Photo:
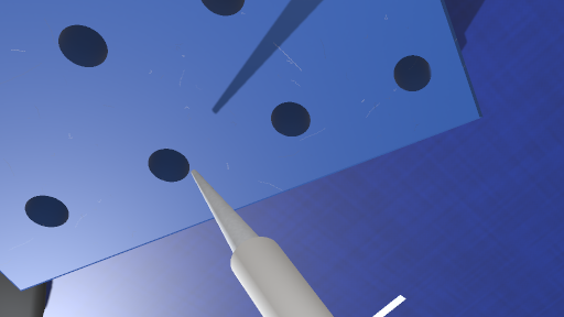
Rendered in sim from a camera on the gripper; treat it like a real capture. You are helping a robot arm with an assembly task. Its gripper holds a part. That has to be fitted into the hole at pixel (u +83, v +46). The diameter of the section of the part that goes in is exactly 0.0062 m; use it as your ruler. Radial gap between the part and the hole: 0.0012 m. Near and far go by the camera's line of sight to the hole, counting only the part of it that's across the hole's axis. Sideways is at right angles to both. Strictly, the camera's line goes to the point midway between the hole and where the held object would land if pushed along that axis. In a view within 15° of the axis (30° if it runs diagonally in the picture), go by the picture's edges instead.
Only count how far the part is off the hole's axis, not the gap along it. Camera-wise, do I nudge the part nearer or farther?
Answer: nearer

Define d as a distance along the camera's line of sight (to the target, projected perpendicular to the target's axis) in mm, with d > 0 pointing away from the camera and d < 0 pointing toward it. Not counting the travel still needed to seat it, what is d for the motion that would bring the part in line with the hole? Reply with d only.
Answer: -15.0

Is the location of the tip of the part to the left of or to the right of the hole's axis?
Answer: Right

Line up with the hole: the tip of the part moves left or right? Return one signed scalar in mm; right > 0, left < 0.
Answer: -25.5

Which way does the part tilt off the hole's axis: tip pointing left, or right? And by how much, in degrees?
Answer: 19° left

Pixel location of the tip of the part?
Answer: [194, 172]

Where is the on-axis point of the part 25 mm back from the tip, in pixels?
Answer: [234, 228]

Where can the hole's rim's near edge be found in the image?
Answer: [87, 26]

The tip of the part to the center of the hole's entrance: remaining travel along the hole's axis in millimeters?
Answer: 9.3 mm

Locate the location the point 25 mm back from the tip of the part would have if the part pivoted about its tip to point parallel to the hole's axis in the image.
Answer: [184, 239]

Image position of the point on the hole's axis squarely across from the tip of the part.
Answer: [74, 65]

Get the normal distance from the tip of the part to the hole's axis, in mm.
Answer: 29.6
